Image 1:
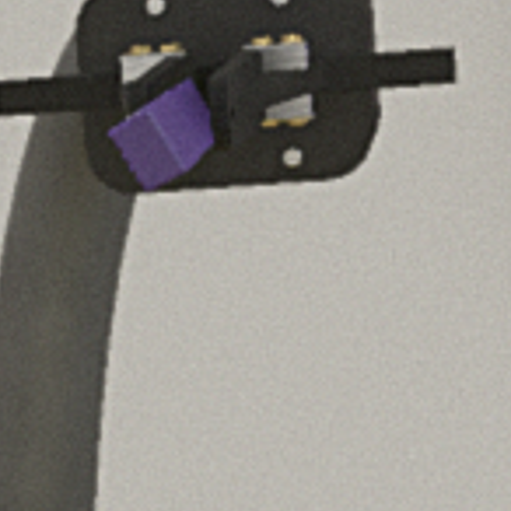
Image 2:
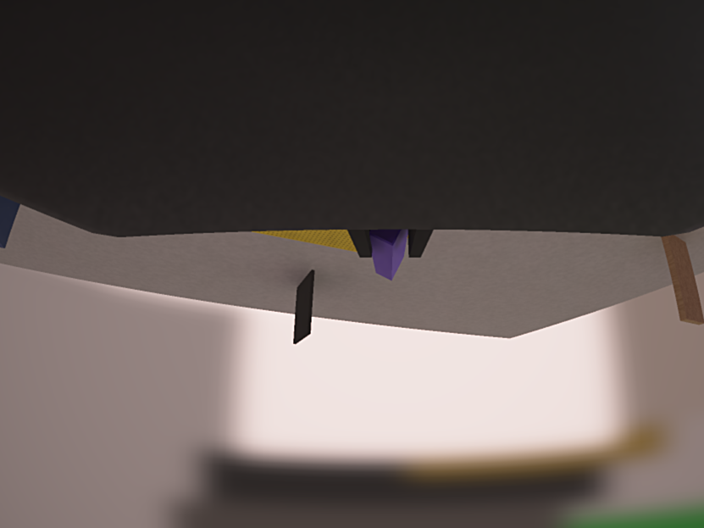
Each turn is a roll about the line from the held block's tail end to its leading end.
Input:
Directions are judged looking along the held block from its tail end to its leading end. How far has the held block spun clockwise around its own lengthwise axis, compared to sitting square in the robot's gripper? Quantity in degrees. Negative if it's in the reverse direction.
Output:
27
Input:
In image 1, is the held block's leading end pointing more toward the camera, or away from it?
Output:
Toward
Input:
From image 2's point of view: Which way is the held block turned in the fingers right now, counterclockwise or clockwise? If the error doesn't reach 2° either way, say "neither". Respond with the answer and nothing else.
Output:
Clockwise
